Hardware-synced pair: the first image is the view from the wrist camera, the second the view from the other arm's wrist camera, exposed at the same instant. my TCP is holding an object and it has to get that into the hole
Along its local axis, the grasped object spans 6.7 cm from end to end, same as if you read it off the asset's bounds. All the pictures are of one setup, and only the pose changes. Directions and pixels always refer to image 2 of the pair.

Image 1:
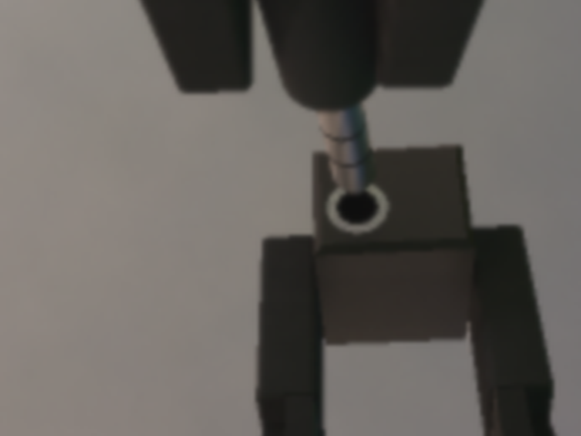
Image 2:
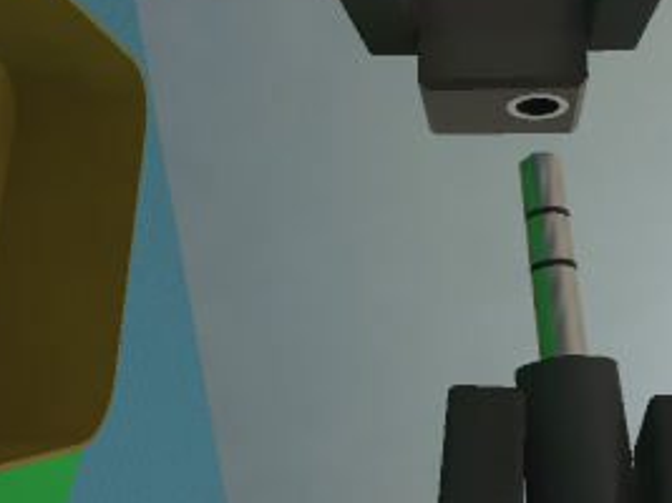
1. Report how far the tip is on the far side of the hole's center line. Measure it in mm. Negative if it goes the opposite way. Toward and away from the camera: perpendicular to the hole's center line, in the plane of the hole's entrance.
0.0
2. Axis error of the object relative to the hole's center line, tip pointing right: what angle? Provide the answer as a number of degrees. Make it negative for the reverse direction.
-4
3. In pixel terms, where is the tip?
[539, 159]
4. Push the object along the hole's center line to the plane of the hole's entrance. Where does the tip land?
[537, 106]
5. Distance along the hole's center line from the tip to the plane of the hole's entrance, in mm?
8.4 mm

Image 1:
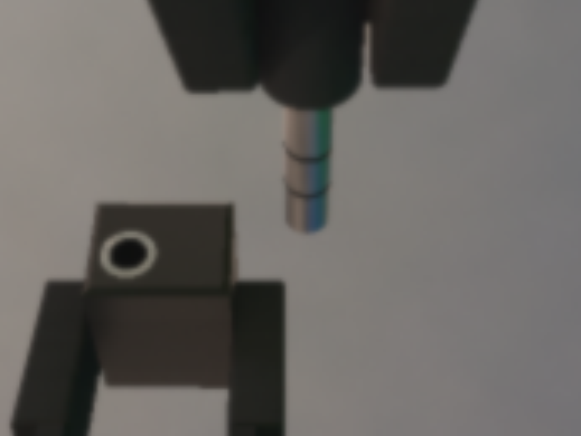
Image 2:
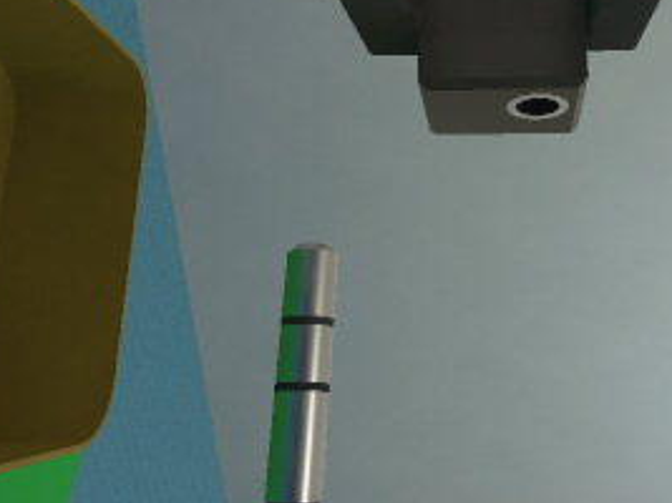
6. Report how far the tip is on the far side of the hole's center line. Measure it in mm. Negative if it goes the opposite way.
-7.9
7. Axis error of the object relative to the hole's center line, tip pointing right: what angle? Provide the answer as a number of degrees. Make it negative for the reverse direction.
0
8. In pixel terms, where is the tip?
[313, 247]
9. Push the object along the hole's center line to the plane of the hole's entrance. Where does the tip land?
[327, 80]
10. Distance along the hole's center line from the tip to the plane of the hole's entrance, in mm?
23.6 mm

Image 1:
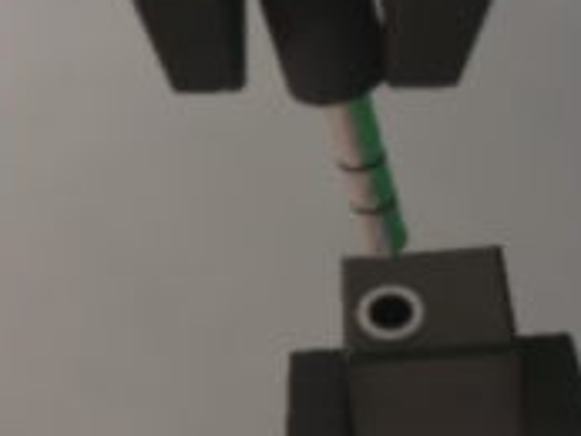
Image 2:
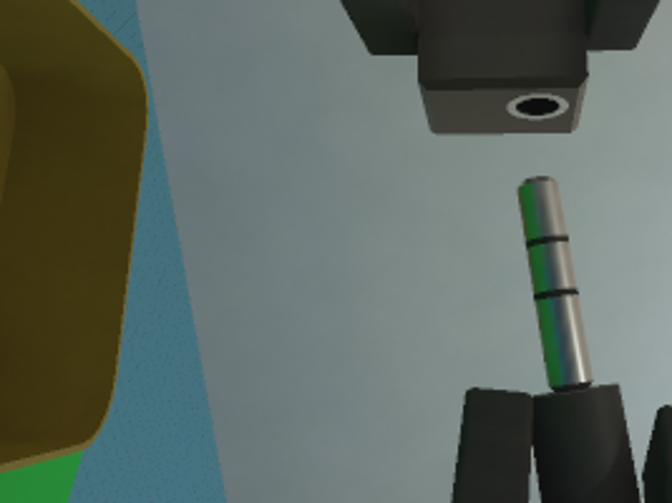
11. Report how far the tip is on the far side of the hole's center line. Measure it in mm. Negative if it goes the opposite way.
3.5
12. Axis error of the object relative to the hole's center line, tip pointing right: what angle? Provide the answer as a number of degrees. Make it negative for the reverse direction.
-7
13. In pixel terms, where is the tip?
[536, 179]
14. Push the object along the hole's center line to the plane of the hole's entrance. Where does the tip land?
[534, 116]
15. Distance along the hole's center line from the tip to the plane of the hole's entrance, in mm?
10.4 mm
